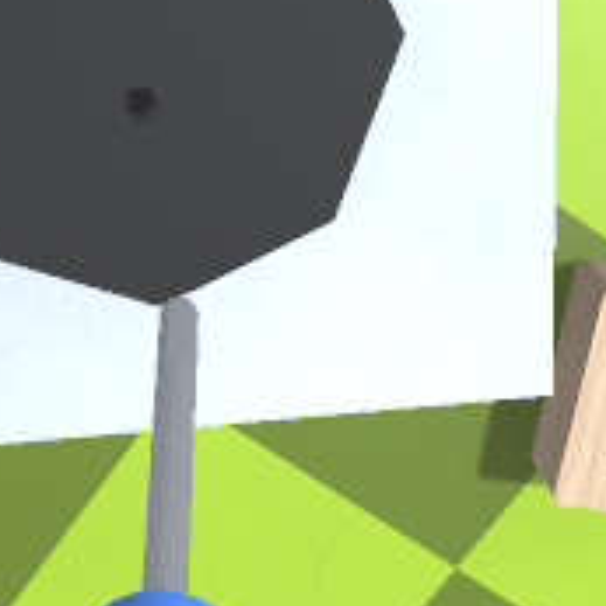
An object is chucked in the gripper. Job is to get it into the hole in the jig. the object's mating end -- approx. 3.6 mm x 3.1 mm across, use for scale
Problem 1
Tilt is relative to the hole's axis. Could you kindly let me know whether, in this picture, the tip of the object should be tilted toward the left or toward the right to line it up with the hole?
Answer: The tip should be tilted toward the left.

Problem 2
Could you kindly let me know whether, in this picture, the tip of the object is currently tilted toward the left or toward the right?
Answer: The tip is tilted toward the right.

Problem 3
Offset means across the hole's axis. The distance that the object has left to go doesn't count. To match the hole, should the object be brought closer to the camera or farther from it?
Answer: Closer

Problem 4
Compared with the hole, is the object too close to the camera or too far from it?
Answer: Too far

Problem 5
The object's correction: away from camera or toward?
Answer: Toward the camera.

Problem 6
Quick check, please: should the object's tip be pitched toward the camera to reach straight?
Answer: No
